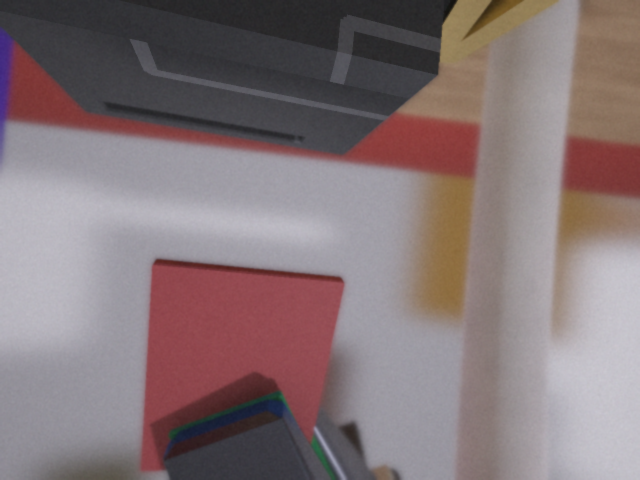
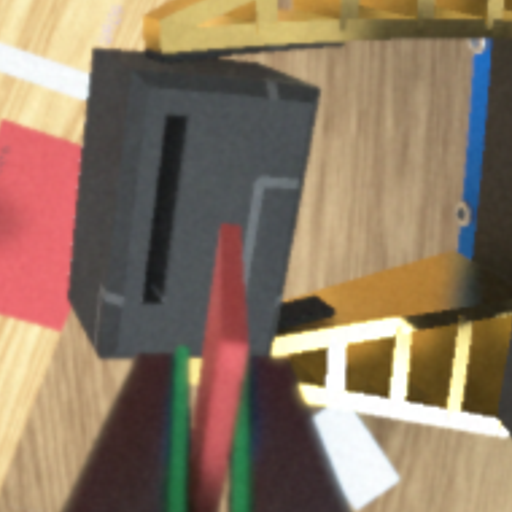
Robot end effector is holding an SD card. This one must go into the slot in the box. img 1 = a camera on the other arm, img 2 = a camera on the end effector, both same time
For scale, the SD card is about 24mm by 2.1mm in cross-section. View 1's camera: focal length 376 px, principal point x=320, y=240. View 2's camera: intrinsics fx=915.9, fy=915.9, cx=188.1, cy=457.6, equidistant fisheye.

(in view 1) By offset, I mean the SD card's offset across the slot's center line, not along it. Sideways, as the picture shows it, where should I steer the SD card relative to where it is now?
Further left
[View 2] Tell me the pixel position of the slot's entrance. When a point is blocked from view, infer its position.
x=164, y=212
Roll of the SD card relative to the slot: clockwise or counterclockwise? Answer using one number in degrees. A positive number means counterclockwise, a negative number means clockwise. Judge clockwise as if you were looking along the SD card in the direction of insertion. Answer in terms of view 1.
1
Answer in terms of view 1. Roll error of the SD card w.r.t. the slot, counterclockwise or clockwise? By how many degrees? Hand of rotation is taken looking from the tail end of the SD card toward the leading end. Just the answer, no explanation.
Counterclockwise, 1°
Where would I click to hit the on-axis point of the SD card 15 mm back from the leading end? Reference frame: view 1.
x=240, y=369
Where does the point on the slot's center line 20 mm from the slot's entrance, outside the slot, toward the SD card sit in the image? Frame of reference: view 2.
x=220, y=268
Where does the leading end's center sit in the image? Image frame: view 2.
x=215, y=326
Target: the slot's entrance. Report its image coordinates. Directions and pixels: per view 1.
x=208, y=124
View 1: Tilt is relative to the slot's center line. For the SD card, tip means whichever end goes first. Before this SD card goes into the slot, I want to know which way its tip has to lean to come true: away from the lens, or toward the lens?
Away from the lens
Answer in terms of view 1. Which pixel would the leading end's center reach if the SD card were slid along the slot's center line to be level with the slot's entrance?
x=268, y=131
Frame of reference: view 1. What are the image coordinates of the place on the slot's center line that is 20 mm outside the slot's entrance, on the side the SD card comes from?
x=190, y=279
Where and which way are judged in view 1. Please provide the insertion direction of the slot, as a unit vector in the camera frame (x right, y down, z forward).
[0.10, -0.99, 0.06]
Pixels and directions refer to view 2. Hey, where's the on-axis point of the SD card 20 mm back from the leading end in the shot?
x=213, y=409
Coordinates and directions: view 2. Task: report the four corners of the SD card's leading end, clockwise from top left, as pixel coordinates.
x=221, y=222, x=240, y=225, x=210, y=422, x=192, y=419
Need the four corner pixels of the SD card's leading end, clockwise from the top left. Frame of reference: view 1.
x=155, y=256, x=342, y=275, x=346, y=281, x=151, y=263
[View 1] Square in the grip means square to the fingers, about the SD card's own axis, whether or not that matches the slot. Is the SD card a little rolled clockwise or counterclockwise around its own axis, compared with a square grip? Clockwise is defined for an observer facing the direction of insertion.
Clockwise
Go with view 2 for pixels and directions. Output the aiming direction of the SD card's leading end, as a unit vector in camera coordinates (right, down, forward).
[0.03, -0.51, 0.86]
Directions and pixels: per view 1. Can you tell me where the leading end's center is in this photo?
x=254, y=269
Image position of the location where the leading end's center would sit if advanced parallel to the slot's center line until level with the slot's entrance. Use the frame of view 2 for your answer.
x=167, y=269
